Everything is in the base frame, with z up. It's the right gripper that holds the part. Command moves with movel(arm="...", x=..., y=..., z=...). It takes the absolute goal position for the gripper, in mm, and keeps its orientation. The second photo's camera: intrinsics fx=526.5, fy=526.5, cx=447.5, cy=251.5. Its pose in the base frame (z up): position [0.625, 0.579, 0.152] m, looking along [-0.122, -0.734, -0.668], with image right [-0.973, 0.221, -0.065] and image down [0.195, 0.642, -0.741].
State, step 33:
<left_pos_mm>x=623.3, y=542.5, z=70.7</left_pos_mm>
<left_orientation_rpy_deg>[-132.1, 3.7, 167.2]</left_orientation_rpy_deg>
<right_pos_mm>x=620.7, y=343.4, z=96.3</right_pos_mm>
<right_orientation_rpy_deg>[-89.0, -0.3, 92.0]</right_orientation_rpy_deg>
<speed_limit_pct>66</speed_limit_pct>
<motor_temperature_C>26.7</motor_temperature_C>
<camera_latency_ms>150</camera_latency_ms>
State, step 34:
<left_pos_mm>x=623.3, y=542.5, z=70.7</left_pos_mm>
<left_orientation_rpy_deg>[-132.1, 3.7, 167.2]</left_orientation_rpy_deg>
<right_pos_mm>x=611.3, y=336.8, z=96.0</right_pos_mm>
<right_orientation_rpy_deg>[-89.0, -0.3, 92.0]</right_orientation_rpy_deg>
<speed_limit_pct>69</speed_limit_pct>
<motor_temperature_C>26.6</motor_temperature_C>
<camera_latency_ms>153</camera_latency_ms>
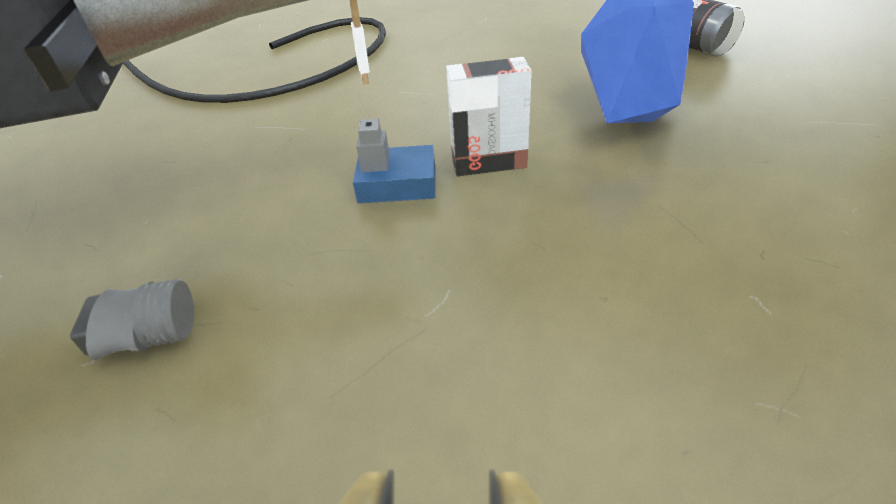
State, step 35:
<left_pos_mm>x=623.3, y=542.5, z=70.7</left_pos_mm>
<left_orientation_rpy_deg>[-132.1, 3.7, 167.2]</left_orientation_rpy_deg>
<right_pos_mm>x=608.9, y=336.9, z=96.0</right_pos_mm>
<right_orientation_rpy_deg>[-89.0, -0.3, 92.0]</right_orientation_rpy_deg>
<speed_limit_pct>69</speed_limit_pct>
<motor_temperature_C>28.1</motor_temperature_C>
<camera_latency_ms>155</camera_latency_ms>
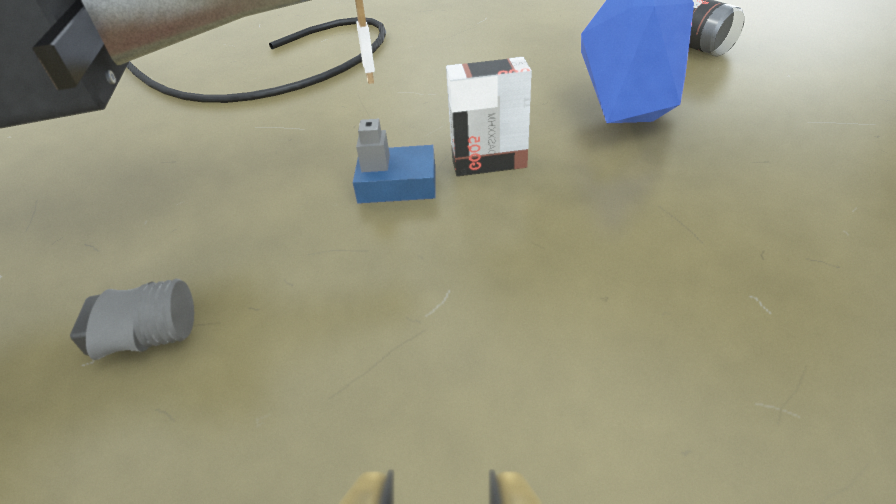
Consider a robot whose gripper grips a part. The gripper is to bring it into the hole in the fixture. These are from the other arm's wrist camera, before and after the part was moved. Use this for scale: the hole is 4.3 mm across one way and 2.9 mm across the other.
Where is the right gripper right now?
x=608.9, y=336.9, z=96.0
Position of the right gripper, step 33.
x=620.7, y=343.4, z=96.3
